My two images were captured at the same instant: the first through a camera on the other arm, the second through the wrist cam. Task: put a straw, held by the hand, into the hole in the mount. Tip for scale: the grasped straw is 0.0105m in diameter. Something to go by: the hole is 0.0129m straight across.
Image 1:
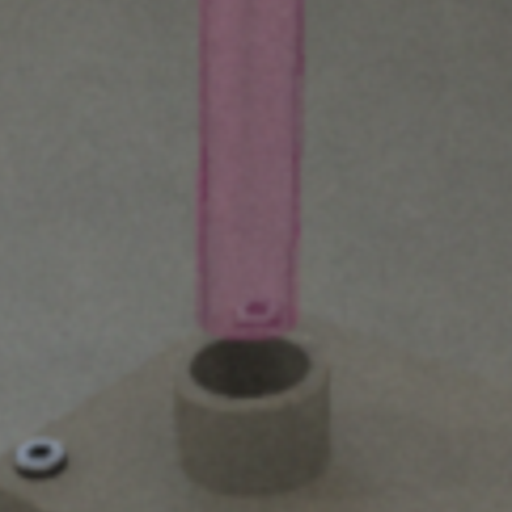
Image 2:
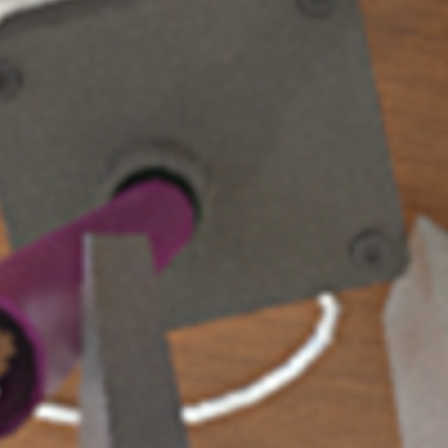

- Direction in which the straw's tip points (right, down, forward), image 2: [0.22, -0.18, 0.96]
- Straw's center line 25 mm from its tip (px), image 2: [132, 238]

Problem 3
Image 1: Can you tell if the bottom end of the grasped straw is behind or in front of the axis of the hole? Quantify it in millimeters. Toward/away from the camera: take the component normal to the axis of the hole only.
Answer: 0 mm
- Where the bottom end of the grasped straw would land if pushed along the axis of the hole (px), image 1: [249, 366]
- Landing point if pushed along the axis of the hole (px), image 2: [155, 211]
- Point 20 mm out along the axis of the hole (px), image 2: [152, 247]
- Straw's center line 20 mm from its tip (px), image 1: [249, 138]
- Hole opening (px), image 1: [249, 365]
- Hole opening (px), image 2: [154, 211]
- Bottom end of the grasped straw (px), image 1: [247, 321]
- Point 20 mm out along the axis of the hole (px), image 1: [240, 200]

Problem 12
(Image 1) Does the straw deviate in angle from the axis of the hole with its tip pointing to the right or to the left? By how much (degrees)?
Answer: 4 deg left

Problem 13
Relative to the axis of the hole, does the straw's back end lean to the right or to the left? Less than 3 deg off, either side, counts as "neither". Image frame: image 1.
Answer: Right

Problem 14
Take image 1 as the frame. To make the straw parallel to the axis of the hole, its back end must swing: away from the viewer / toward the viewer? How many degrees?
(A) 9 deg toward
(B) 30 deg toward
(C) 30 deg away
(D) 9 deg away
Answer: A
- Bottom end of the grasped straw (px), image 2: [154, 221]
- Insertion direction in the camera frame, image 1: [0.07, 0.86, 0.51]
